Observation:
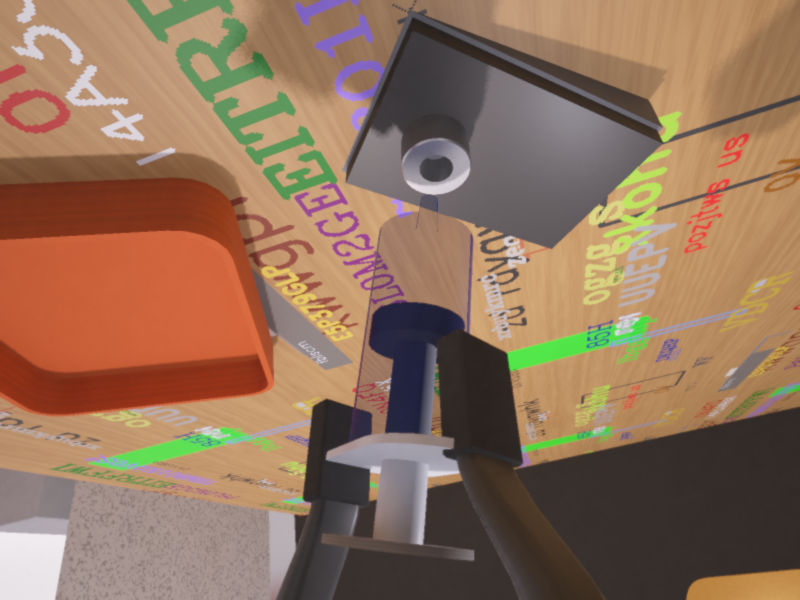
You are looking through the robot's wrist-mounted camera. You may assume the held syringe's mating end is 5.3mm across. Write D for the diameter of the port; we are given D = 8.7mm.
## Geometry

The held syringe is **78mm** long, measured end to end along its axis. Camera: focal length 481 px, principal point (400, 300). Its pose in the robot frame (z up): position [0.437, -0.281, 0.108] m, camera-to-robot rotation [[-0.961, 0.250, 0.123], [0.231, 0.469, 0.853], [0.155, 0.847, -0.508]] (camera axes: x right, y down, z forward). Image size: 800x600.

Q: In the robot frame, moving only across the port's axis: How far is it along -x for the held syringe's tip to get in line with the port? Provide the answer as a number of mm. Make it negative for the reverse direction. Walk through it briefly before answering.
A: Move right ≈ 2.1 mm, along [-0.98, 0.13, 0.15]
Move farther from the camera ≈ -2.2 mm, along [0.15, 0.99, 0.08]
x: 2.1 × -0.98 + -2.2 × 0.15 = -2.4 mm
Answer: 2.4

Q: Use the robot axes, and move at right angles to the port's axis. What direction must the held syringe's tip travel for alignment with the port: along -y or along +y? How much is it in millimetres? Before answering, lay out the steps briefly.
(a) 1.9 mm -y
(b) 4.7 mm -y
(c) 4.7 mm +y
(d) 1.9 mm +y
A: Move right ≈ 2.1 mm, along [-0.98, 0.13, 0.15]
Move farther from the camera ≈ -2.2 mm, along [0.15, 0.99, 0.08]
y: 2.1 × 0.13 + -2.2 × 0.99 = -1.9 mm
Answer: a

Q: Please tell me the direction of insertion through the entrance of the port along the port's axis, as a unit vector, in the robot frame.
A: [-0.13, 0.10, -0.99]

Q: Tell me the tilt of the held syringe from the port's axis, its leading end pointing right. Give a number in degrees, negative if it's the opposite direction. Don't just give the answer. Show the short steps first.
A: Leading end at (429, 199)
50 mm back along its center line: (411, 395)
If it were straight, that would be at (438, 383)
The difference has a component of 29.3 px left
At about 5.08 px/mm, that's 29.3 / 5.08 = 5.8 mm
Its rear end leans asin(5.8 / 50) = 7° that way, so its leading end points right
Answer: 7

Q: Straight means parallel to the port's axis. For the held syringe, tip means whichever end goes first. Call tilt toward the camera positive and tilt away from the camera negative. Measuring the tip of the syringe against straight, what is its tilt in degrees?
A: +8°

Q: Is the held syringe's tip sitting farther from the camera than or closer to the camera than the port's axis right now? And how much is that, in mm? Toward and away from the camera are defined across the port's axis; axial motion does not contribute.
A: farther, 2.2 mm

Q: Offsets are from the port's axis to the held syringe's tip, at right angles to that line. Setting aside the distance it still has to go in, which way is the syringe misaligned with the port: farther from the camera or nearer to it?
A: Farther

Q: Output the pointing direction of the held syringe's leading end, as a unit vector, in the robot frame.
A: [-0.27, -0.02, -0.96]
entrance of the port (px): (436, 169)
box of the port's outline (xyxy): [419, 155, 453, 182]
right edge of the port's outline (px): (453, 167)
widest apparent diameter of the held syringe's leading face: 17 px
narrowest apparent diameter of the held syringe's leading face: 11 px
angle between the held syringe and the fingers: 10°
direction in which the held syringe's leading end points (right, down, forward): [0.10, -0.89, 0.44]

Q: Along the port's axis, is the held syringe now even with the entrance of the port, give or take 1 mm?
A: no
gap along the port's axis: 8.5 mm
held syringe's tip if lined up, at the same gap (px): (437, 192)
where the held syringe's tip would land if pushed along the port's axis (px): (428, 176)
